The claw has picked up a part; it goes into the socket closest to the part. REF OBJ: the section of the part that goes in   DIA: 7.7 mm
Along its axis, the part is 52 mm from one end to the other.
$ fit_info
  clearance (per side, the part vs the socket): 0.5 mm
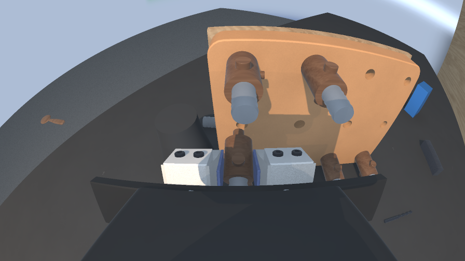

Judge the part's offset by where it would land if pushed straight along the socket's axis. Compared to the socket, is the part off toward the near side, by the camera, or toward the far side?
Toward the near side, 3.7 mm.
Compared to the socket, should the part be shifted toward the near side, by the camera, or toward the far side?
Toward the far side, 3.7 mm.
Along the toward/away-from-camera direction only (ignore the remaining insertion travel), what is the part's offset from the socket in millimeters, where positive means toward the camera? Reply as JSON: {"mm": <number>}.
{"mm": 3.7}
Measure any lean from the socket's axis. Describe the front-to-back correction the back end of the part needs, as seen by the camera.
Leaning toward the camera
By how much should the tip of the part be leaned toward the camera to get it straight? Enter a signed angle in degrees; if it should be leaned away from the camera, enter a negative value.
-7°
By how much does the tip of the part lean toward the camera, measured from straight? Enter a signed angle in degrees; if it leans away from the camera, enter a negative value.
7°
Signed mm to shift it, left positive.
-2.5 mm
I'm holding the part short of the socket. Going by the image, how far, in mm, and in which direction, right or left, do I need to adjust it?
2.5 mm, right
